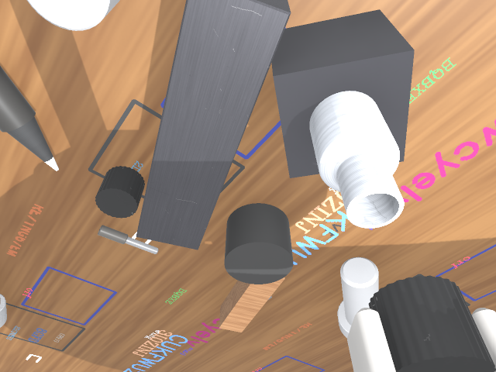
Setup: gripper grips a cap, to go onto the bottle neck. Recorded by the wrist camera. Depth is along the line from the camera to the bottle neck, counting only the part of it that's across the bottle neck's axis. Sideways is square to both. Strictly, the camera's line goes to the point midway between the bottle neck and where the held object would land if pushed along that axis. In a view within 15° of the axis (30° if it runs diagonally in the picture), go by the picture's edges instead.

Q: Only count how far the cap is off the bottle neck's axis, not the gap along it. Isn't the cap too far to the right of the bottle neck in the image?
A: Yes
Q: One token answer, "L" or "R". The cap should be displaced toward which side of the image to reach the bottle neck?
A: L
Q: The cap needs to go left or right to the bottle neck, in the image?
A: Left
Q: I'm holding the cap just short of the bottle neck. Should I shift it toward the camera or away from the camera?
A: I should shift it toward the camera.
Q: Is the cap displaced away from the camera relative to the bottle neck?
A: Yes
